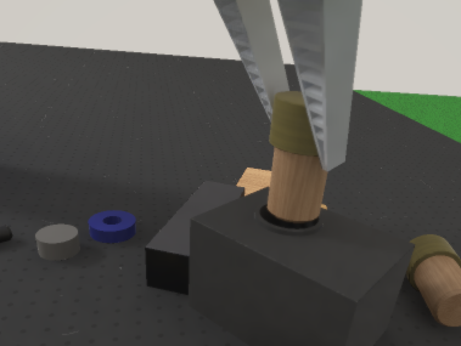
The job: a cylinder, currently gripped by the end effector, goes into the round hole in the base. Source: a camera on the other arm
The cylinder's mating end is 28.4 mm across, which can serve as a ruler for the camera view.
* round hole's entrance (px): (289, 214)
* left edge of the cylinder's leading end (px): (270, 208)
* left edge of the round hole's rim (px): (259, 210)
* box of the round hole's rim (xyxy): [259, 201, 318, 229]
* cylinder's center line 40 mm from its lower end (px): (304, 139)
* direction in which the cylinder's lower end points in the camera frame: [-0.10, 0.86, 0.50]
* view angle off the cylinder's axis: 65°
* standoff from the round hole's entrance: 1.7 mm
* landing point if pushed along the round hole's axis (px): (292, 215)
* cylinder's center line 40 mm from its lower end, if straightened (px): (304, 139)
